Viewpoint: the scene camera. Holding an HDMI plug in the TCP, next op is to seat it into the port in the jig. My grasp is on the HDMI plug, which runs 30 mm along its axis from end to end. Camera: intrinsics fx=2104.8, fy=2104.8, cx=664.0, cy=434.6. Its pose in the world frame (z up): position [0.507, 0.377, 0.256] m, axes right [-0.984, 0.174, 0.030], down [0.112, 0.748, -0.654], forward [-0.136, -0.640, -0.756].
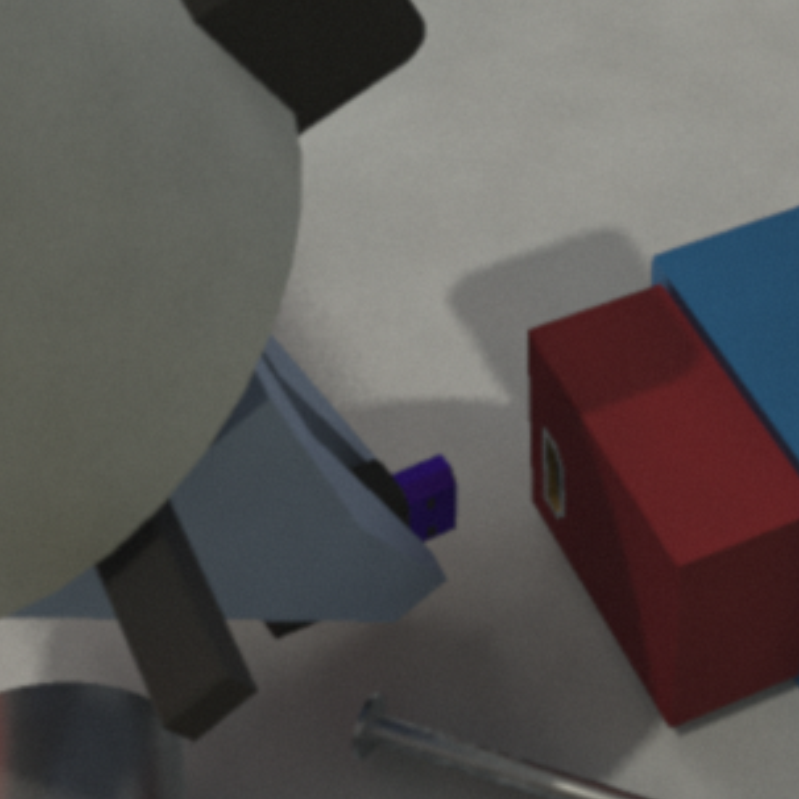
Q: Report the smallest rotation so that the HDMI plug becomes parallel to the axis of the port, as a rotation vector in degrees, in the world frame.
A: [-1, 3, -6]

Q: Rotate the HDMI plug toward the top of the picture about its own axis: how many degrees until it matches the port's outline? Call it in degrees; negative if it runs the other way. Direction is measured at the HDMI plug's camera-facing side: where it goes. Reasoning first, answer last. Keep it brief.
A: Across its tip, its midline runs from [442, 485] to [457, 505]
Matched to the port, that would run from [442, 485] to [457, 505]
So it's rolled about 0°
Answer: 0

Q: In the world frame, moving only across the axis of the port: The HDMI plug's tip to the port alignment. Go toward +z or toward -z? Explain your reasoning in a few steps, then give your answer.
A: Move toward the bottom of the picture ≈ 2.9 mm, along [-0.24, 0.76, -0.61]
Move away from the viewer ≈ 3.0 mm, along [0.18, -0.58, -0.80]
z: 2.9 × -0.61 + 3.0 × -0.8 = -4.2 mm
Answer: -z

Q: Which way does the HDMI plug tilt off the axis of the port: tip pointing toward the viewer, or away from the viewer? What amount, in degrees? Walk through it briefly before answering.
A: If it were straight, the HDMI plug would be seen about 77° from end-on
It's seen about 71° from end-on
Its rear end leans 77 - 71 = 6° toward the viewer, so its tip points away from the viewer
Answer: 6° away

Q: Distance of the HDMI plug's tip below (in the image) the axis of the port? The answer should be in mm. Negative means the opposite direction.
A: -2.9

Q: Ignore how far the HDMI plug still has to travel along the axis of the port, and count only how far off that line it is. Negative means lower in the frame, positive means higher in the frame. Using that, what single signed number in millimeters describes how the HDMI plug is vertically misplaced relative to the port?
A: +2.9 mm

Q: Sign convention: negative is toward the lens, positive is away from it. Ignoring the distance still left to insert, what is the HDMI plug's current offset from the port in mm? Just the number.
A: -3.0

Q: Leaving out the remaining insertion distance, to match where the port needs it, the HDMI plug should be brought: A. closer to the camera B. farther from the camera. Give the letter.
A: B

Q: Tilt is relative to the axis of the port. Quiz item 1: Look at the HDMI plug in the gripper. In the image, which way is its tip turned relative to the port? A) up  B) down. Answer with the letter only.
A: A

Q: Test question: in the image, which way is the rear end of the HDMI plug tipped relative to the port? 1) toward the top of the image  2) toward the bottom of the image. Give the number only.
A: 2

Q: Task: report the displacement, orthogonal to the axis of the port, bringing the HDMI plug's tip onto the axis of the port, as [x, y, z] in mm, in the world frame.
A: [-0.1, 0.4, -4.1]
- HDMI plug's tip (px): [449, 495]
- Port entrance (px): [553, 478]
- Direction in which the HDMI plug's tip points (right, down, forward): [0.83, -0.37, 0.42]

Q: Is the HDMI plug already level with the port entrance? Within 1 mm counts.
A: No
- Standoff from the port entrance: 16.2 mm
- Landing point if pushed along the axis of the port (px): [552, 457]
